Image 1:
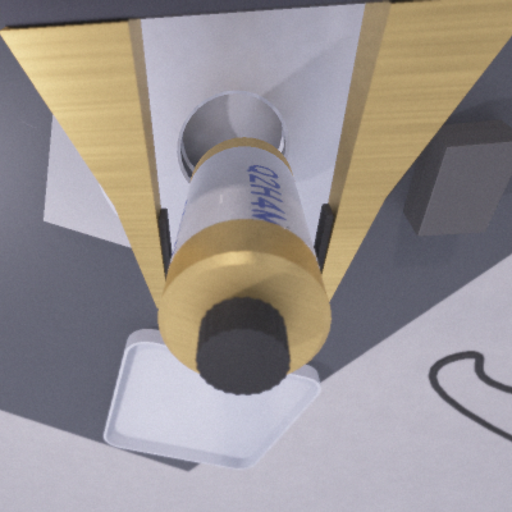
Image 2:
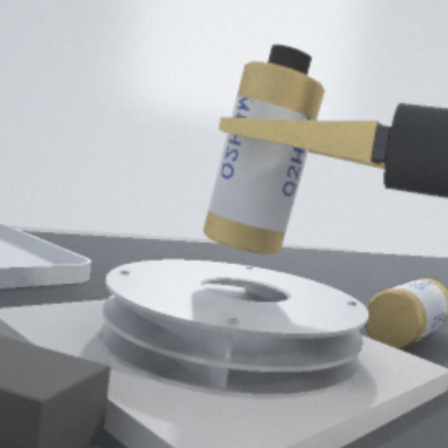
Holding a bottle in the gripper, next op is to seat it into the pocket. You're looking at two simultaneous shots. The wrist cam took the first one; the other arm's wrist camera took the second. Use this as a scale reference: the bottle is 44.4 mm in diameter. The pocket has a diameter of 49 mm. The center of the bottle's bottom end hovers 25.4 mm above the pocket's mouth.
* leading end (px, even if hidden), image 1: x=240, y=190
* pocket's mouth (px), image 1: x=232, y=152
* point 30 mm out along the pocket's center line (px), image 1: x=233, y=182
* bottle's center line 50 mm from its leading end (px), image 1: x=241, y=247
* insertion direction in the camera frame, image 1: [0.07, -0.71, 0.70]
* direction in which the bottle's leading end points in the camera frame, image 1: [0.10, -0.64, 0.76]
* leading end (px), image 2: x=241, y=243
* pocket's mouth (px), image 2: x=246, y=288
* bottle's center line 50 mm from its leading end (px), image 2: x=264, y=155
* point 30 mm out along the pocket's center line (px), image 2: x=254, y=237
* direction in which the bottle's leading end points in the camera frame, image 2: [-0.28, 0.95, 0.16]
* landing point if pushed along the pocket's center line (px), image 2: x=234, y=287
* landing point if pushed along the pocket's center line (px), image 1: x=239, y=164
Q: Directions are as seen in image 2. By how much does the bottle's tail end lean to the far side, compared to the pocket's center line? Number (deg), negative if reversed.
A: -0.7
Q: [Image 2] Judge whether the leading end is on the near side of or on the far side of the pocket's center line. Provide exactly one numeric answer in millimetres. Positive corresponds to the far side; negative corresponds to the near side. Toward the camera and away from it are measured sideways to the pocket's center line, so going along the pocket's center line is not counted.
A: -0.8
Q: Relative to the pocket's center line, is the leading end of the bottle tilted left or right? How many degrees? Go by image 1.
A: right, 1.3°
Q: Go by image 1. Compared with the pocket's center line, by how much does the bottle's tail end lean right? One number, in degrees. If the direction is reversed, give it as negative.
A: -1.3
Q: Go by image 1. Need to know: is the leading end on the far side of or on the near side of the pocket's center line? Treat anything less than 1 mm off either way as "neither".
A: far side
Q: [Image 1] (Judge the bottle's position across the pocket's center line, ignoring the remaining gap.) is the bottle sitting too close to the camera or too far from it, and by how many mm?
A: too far from the camera, 6.3 mm
